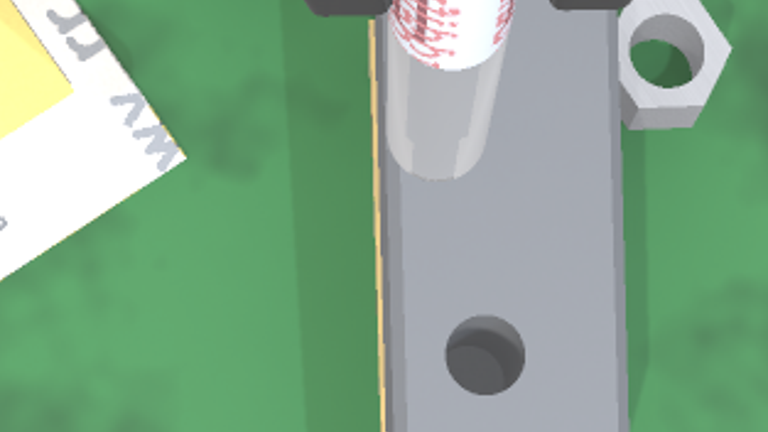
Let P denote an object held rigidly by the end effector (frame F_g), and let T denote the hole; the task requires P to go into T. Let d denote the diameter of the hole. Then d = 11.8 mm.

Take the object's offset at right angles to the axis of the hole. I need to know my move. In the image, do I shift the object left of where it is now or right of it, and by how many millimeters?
Right of it, 11.9 mm
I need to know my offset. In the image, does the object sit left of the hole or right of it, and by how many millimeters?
Left of it, 11.9 mm
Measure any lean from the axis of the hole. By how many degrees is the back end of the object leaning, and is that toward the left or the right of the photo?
1.7°, toward the left.
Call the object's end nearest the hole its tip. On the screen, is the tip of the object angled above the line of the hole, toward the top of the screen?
No
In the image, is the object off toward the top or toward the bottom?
Top
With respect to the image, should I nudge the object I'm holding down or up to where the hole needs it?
down
